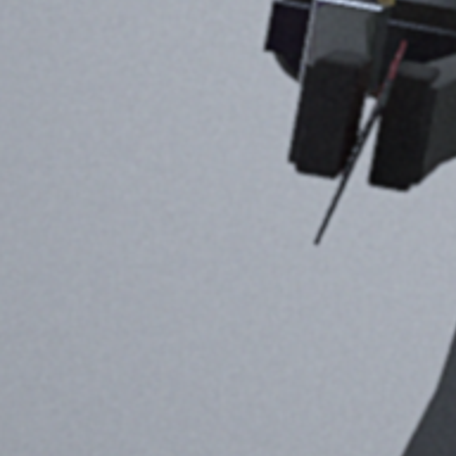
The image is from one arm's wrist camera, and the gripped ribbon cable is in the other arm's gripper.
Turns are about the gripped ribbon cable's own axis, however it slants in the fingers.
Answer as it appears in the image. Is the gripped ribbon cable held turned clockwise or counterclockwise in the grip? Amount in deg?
Clockwise, 15.0°
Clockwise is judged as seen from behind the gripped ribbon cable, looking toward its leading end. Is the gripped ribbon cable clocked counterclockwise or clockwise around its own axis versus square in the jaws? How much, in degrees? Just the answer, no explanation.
Counterclockwise, 15.0°
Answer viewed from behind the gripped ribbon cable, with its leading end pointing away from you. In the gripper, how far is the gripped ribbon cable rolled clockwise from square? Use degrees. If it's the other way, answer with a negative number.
-15.0
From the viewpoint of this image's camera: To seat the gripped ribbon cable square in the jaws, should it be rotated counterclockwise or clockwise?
Counterclockwise
